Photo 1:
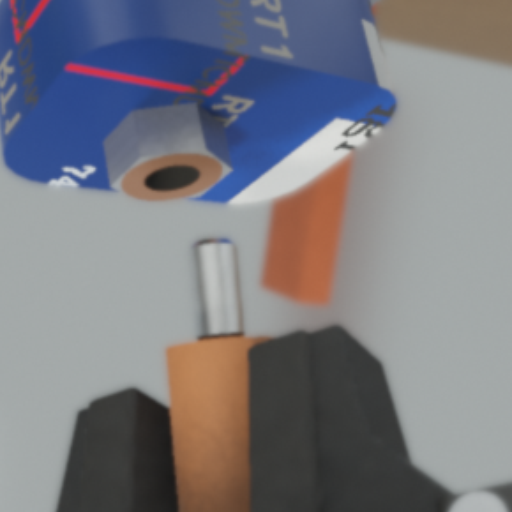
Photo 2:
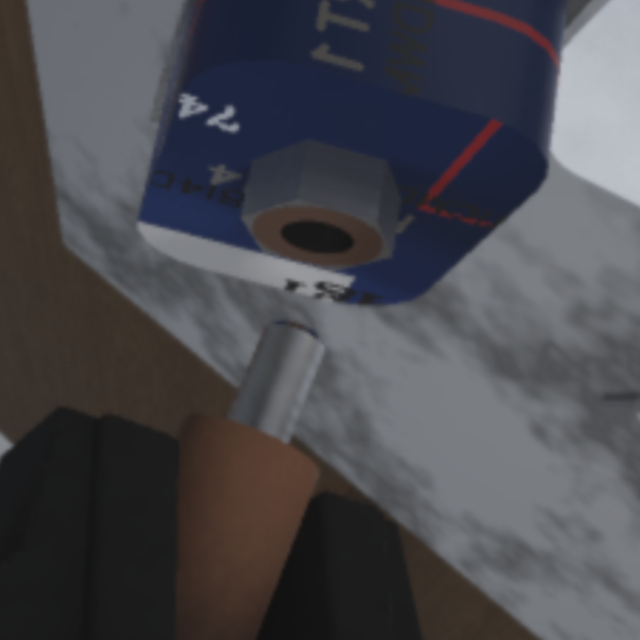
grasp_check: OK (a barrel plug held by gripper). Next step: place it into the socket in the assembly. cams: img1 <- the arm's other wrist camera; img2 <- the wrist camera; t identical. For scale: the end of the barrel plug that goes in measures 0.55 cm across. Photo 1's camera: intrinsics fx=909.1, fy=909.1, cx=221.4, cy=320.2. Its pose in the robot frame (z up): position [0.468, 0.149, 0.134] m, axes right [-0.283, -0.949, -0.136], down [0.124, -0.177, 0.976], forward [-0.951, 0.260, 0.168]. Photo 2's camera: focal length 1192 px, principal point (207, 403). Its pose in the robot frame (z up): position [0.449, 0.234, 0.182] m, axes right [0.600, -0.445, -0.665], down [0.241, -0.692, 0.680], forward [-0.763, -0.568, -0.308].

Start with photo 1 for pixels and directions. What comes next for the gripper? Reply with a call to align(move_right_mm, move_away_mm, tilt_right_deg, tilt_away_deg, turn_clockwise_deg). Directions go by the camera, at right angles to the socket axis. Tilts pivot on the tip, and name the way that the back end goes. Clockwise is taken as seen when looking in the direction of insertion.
align(-2.9, -1.6, 5, -10, 0)
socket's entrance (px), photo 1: (172, 178)
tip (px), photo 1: (211, 241)
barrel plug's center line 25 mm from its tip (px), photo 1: (234, 476)
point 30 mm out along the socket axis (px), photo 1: (222, 452)
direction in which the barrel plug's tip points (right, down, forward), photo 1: [-0.10, -0.99, 0.10]
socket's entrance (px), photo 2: (317, 237)
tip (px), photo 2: (298, 331)
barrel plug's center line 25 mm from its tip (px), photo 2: (186, 606)
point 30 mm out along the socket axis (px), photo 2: (254, 590)
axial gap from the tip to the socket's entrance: 7.3 mm
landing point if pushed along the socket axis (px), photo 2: (312, 252)
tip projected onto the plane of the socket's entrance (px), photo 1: (199, 179)
